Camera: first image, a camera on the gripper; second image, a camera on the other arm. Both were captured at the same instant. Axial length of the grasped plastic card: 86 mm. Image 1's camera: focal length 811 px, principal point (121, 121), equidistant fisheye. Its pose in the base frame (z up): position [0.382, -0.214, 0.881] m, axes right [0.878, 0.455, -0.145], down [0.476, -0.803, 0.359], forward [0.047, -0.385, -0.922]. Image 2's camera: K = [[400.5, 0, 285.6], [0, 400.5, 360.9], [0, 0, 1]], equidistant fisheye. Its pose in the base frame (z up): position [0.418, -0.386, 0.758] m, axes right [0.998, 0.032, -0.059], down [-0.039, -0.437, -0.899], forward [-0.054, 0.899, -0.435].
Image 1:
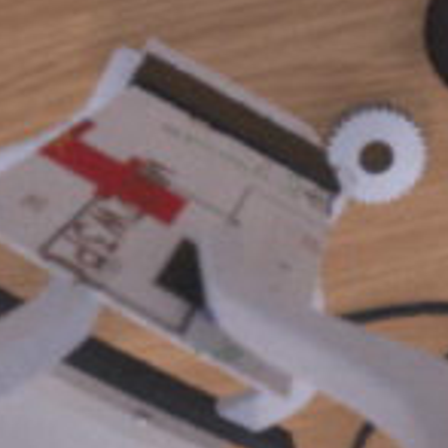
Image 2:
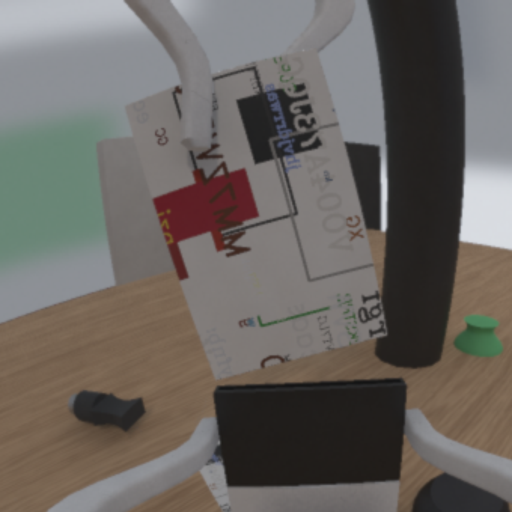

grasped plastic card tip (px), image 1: (233, 141)

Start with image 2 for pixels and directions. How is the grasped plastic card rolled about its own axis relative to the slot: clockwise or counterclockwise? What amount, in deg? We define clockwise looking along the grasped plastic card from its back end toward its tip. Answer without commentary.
counterclockwise, 4 deg

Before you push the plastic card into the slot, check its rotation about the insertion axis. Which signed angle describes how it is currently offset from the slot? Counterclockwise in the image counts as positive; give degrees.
+4°
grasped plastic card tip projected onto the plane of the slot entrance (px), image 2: (302, 383)
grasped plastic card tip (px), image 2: (300, 357)

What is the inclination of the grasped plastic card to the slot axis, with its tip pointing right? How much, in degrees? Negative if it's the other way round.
12
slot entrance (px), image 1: (237, 142)
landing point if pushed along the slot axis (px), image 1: (232, 132)

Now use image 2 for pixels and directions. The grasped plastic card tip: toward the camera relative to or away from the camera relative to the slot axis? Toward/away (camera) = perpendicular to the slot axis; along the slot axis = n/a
away
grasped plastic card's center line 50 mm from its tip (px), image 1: (180, 215)
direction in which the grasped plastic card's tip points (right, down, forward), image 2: [0.26, 0.88, 0.40]
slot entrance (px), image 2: (309, 384)
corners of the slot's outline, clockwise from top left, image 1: (138, 81), (336, 190), (329, 200), (132, 92)

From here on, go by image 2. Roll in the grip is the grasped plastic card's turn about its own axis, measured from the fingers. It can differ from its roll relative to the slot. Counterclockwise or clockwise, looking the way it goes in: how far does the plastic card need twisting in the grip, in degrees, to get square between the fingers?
counterclockwise, 28 degrees

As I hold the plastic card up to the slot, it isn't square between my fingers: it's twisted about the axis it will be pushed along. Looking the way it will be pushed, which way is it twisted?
Clockwise

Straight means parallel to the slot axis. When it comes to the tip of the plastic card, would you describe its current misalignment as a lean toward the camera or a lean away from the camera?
Away

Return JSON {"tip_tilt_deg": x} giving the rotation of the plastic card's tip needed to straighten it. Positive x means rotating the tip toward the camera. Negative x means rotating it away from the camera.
{"tip_tilt_deg": 6}
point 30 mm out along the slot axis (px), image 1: (243, 182)

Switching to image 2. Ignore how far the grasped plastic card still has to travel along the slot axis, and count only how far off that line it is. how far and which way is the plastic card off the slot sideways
2.3 mm left

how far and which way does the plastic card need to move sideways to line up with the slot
2.3 mm right
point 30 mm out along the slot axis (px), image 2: (305, 285)
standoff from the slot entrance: 0.0082 m
